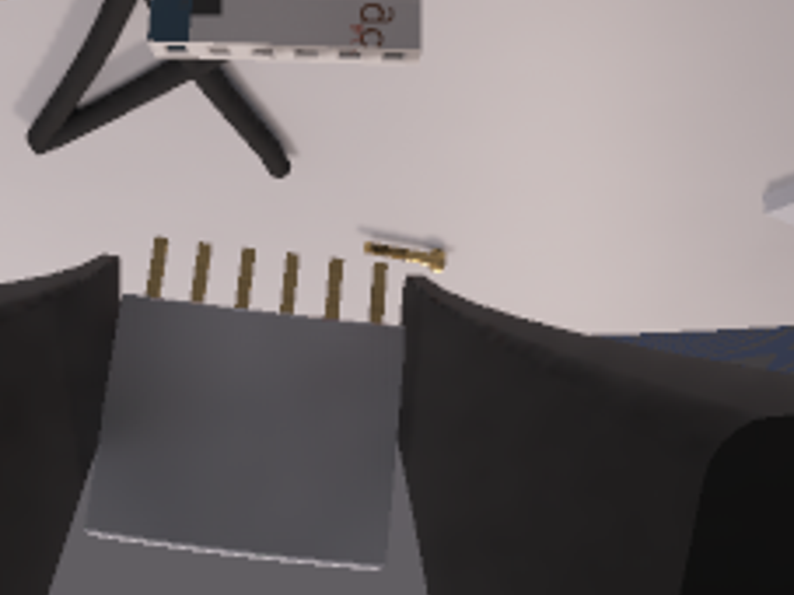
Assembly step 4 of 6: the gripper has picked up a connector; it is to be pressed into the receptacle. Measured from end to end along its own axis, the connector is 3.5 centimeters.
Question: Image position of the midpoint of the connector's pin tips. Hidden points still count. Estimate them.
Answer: (271, 252)
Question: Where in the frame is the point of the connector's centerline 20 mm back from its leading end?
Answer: (250, 422)
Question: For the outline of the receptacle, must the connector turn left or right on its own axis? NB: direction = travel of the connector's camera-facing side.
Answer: Left
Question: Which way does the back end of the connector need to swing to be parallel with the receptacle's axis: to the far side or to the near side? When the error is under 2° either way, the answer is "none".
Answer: Far side
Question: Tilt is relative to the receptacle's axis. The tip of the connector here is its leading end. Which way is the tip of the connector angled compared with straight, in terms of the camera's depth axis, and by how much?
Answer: Away from the camera, 12°
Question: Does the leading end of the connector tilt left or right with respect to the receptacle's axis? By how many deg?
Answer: 3° right
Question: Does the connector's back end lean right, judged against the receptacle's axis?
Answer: No
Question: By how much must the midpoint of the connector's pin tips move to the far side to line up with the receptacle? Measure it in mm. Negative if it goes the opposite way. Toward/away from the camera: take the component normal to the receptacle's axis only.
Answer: -4.6
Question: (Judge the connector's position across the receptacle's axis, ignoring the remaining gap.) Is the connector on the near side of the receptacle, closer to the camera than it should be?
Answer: No
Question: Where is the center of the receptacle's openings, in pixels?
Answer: (284, 53)
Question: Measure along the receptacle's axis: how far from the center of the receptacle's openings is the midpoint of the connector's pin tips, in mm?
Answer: 22.6 mm
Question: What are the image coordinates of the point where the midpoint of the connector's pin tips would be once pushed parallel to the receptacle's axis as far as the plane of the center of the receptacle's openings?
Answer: (281, 65)
